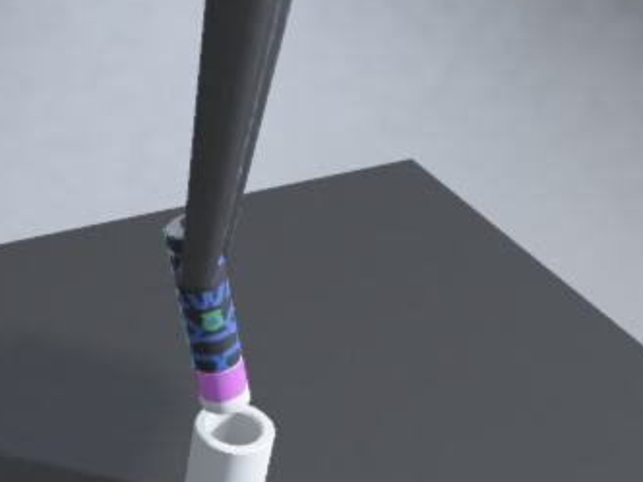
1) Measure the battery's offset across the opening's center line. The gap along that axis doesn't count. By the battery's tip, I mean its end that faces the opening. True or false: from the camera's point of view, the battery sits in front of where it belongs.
True
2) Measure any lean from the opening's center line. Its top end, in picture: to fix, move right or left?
right
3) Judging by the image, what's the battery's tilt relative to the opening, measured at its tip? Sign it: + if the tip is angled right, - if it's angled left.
17.2°
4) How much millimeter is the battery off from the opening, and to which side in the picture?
3 mm to the left
